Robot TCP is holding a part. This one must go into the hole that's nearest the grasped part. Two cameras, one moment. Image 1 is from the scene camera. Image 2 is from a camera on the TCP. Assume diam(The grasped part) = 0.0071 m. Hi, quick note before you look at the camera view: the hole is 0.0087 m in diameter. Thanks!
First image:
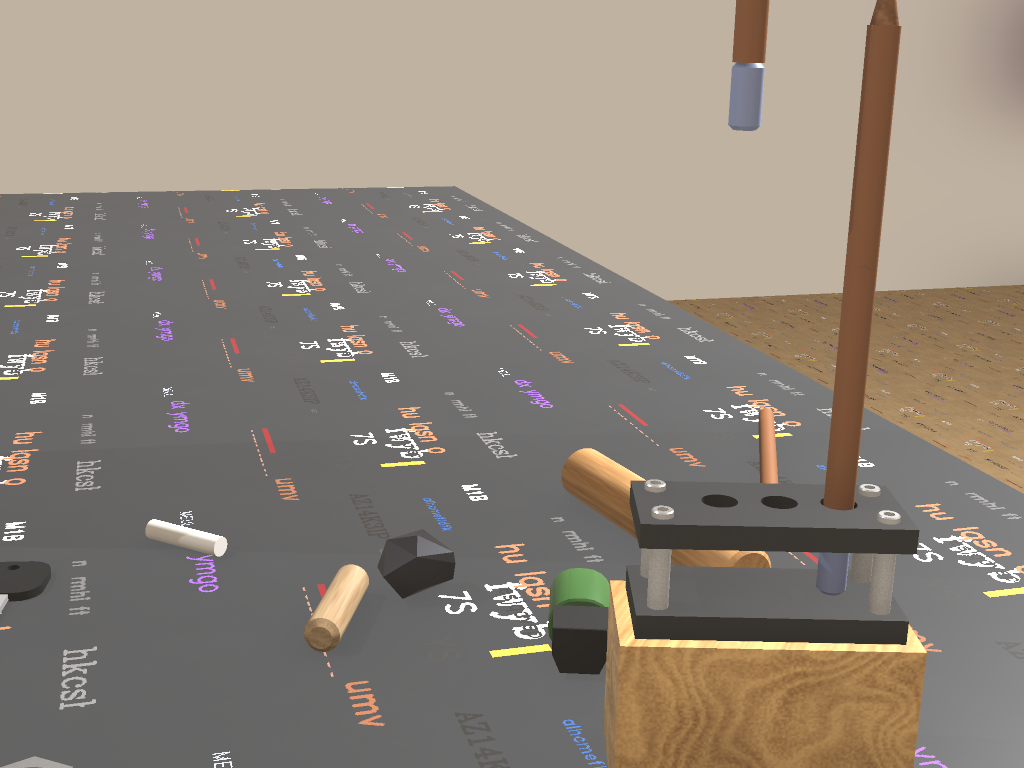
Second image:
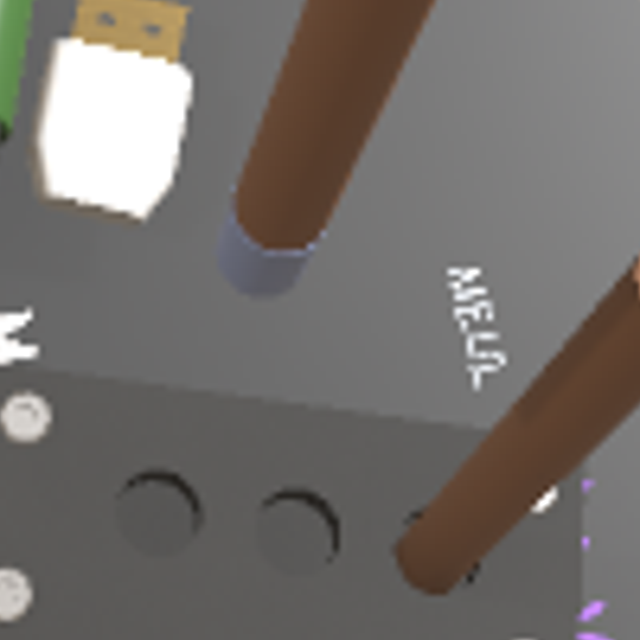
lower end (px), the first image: [744, 129]
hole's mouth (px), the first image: [719, 501]
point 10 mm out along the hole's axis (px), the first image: [722, 461]
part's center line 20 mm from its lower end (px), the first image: [750, 36]
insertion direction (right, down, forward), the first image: [-0.02, 0.96, 0.28]
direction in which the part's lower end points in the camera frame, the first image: [-0.02, 0.96, 0.28]
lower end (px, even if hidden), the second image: [260, 256]
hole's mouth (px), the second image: [158, 513]
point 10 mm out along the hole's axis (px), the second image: [167, 494]
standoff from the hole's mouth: 8.66 cm
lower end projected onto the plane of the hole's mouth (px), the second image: [166, 474]
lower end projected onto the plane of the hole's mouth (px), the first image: [719, 495]
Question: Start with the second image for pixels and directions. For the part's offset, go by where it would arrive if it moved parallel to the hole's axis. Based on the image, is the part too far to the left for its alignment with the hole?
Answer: No
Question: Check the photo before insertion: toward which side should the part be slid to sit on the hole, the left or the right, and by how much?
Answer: The left, 1.0 mm
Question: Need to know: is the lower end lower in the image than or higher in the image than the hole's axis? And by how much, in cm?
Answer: higher, 0.39 cm
